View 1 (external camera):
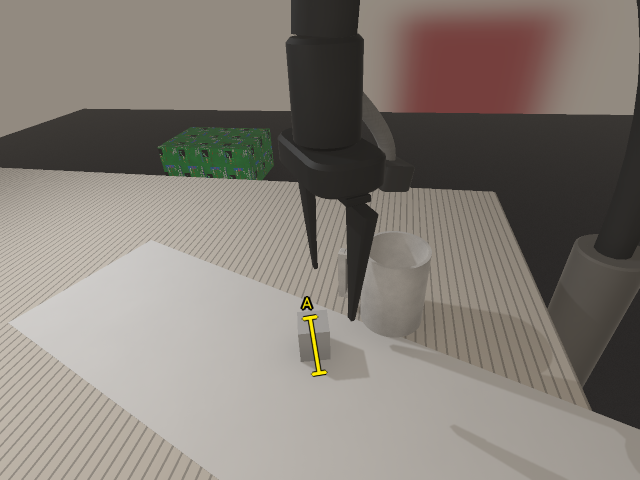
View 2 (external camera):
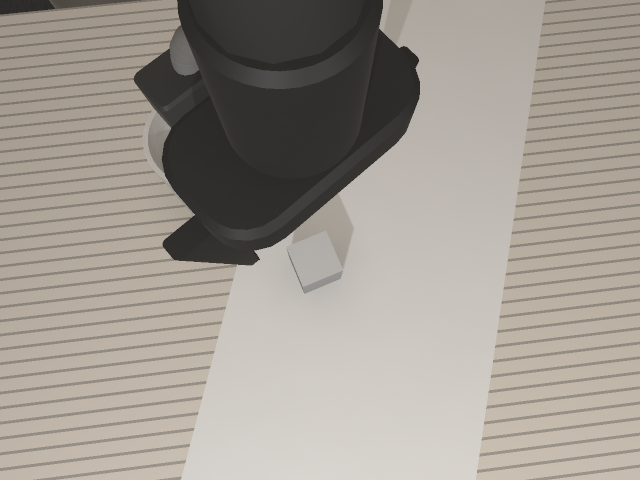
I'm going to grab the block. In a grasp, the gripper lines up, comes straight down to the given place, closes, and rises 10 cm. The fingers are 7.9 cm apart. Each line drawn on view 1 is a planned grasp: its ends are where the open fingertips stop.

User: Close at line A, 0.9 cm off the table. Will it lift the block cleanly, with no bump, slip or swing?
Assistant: Yes
